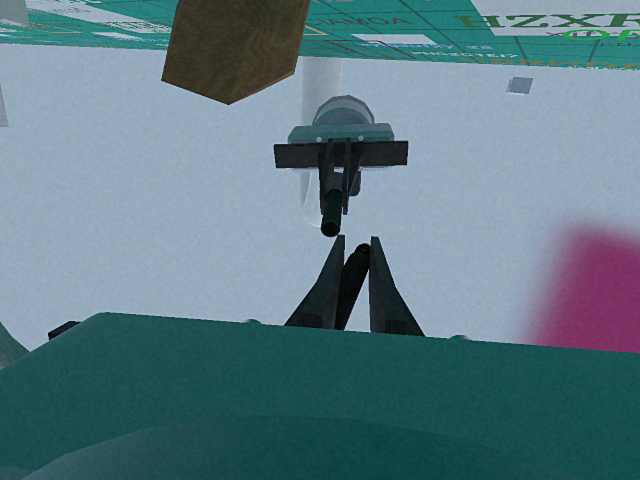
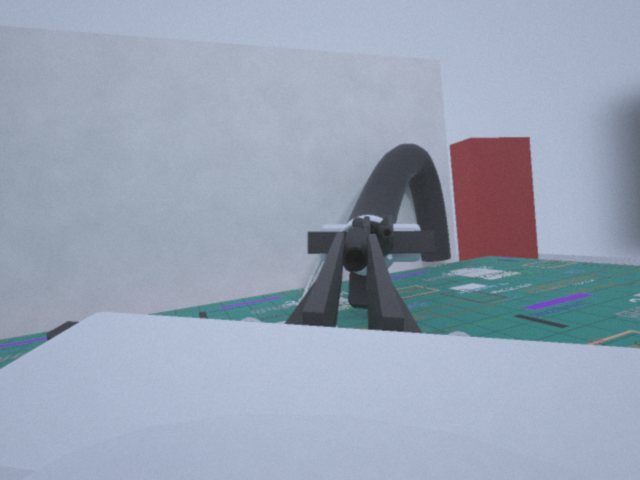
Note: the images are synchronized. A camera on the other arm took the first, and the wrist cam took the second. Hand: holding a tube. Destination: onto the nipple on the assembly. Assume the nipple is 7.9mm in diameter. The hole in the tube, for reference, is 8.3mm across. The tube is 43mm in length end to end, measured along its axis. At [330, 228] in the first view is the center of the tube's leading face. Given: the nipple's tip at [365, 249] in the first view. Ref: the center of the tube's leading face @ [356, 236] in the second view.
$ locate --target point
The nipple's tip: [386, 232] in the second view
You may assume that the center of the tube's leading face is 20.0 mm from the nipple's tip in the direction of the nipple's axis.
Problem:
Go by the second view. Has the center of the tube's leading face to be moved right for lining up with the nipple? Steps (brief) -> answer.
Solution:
Leading end at [356, 236], nipple at [386, 232]
Gap along the axis ≈ 20.0 mm
Pushed straight on, it lands at [348, 232]
Its miss has a component of 37.8 px left
Scale that way ≈ 1.69 px/mm
Offset = 37.8 / 1.69 = 22.4 mm
Answer: yes
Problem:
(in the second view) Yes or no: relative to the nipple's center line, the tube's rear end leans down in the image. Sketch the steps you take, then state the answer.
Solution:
Leading end at [356, 236]
30 mm back along its center line: [355, 251]
If it were straight, that would be at [370, 243]
The difference has a component of 7.6 px down in the image
At about 2.25 px/mm, that's 7.6 / 2.25 = 3.4 mm
Its rear end leans asin(3.4 / 30) = 7° that way, so its leading end points up in the image
Answer: yes
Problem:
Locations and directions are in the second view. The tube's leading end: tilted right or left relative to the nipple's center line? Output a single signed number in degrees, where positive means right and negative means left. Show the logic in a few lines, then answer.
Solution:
Leading end at [356, 236]
30 mm back along its center line: [355, 251]
If it were straight, that would be at [370, 243]
The difference has a component of 14.3 px left
At about 2.23 px/mm, that's 14.3 / 2.23 = 6.4 mm
Its rear end leans asin(6.4 / 30) = 12° that way, so its leading end points right
Answer: 12
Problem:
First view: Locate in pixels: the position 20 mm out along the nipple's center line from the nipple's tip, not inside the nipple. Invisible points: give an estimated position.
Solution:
[372, 233]
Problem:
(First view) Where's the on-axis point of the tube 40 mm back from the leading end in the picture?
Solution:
[334, 198]
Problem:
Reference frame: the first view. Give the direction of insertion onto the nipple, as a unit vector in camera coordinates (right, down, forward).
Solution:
[-0.30, 0.38, -0.87]
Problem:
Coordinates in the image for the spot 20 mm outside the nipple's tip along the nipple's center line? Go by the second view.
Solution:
[397, 236]
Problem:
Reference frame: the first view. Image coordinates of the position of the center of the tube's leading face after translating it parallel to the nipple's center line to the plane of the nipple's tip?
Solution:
[318, 243]
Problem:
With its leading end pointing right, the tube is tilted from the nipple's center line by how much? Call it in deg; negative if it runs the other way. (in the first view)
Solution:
12
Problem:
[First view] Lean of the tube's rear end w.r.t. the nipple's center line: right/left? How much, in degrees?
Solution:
left, 12 degrees
